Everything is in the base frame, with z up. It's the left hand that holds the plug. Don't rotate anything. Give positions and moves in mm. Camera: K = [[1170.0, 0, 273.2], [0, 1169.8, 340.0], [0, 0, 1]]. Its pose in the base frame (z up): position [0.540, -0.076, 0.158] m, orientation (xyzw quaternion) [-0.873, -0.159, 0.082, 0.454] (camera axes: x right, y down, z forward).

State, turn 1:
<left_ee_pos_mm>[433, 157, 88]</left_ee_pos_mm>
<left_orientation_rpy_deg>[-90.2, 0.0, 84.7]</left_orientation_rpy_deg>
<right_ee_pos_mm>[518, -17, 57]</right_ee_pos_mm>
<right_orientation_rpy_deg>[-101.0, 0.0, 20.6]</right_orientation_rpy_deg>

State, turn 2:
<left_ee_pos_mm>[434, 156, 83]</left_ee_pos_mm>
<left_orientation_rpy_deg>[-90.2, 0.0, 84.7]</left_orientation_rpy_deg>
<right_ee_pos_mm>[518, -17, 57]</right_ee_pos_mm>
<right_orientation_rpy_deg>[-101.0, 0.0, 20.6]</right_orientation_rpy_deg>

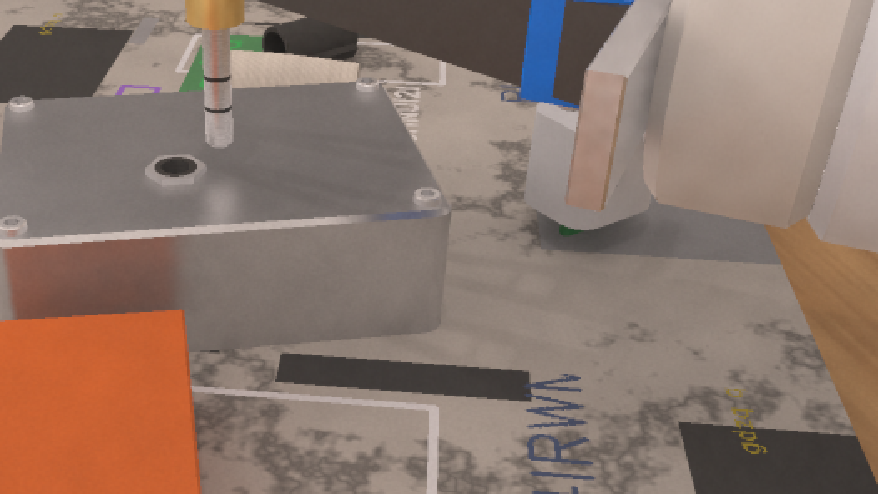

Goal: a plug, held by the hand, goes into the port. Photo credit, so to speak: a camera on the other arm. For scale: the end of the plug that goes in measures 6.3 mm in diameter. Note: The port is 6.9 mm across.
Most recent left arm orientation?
[-90.2, 0.0, 84.7]

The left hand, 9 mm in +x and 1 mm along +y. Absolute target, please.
[443, 157, 83]
